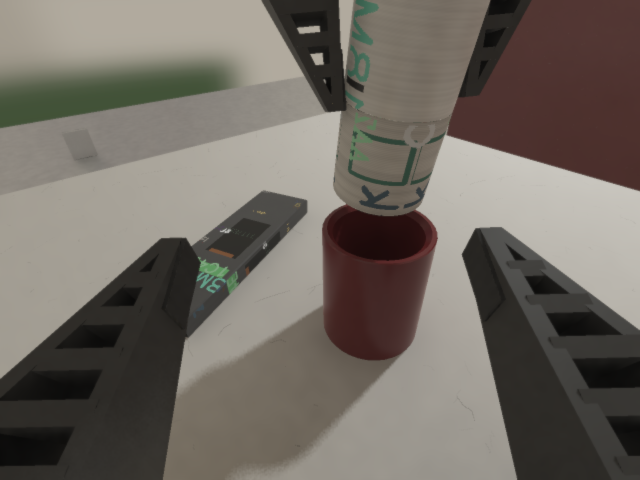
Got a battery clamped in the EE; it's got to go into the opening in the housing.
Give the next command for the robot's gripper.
Tilt the battery's top 6 degrees left and 6 degrees farther from the camera, pivoting on its tip. Move the battery 2 mm right and 8 mm closer to the camera. Then guide it straight in.
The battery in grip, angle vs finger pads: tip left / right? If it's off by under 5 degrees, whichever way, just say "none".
left
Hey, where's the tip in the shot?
[377, 188]
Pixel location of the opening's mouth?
[378, 227]
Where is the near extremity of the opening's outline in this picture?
[376, 256]
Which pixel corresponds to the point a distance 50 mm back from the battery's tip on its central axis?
[412, 30]
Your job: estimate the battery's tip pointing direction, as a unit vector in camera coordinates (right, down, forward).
[-0.07, 0.74, 0.67]
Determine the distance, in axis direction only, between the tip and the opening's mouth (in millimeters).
11 mm
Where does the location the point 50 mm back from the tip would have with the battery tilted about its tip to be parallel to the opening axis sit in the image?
[393, 27]
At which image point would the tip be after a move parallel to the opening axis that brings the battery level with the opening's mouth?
[375, 215]
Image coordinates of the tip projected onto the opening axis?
[381, 200]
